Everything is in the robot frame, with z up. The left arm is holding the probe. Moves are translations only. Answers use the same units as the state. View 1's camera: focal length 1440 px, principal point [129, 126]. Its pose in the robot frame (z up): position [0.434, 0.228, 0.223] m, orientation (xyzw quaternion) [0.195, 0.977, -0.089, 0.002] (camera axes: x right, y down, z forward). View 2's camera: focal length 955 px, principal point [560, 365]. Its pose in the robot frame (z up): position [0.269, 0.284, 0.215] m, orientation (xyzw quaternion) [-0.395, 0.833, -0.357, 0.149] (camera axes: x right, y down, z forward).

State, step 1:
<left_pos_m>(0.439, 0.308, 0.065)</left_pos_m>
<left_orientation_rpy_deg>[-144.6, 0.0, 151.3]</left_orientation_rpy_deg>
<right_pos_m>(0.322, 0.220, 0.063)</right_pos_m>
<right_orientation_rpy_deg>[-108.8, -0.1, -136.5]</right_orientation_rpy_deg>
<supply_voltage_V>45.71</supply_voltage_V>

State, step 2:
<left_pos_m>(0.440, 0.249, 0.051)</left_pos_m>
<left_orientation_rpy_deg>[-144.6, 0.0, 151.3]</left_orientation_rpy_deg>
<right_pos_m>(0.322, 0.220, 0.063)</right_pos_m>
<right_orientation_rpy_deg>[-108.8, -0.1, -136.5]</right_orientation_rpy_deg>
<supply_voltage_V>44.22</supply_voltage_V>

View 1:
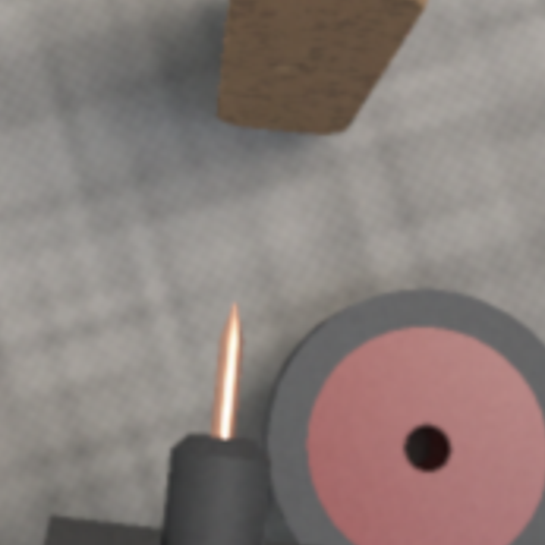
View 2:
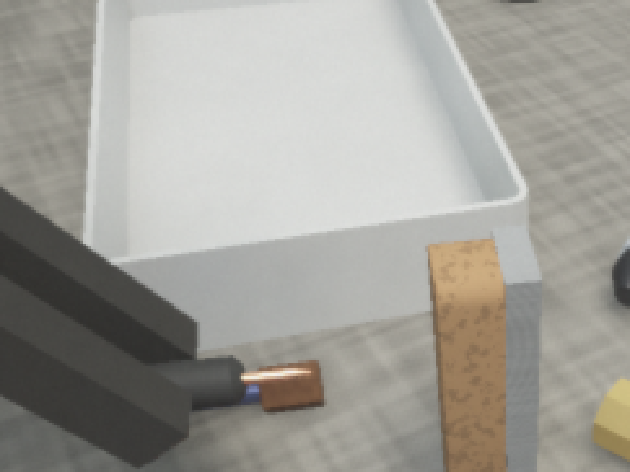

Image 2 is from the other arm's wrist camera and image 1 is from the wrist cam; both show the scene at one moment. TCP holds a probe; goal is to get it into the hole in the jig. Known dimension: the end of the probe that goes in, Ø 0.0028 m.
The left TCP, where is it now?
(0.440, 0.249, 0.051)
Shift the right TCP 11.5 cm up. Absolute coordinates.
(0.322, 0.220, 0.178)
